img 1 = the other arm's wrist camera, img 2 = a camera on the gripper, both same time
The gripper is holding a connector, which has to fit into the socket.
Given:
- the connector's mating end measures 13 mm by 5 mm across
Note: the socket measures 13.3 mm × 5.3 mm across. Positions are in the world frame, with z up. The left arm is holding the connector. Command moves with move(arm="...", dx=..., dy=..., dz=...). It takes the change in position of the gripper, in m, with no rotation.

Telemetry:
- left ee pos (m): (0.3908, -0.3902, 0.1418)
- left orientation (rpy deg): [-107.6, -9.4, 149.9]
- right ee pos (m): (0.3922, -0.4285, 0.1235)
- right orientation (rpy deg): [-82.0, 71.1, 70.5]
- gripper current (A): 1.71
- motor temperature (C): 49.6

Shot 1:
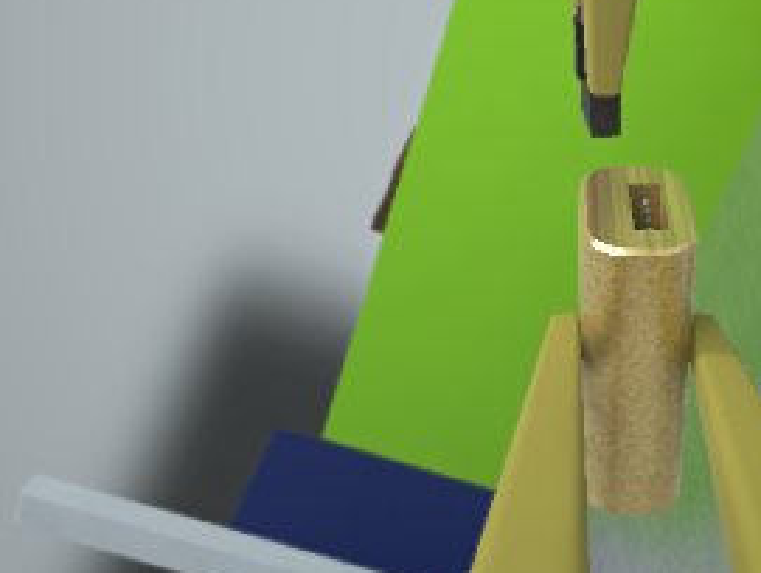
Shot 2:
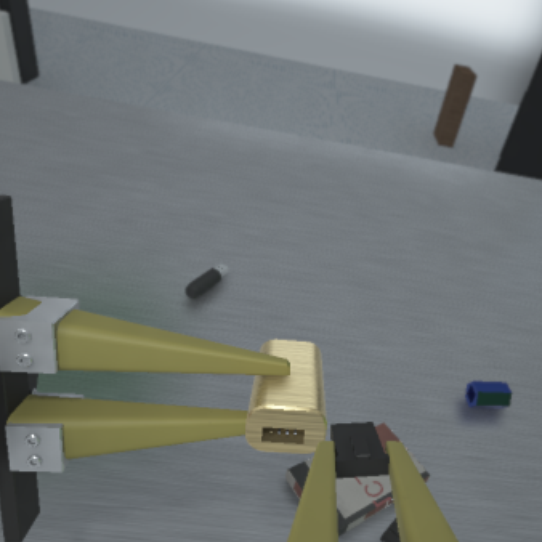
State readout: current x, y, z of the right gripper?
(0.3922, -0.4285, 0.1235)
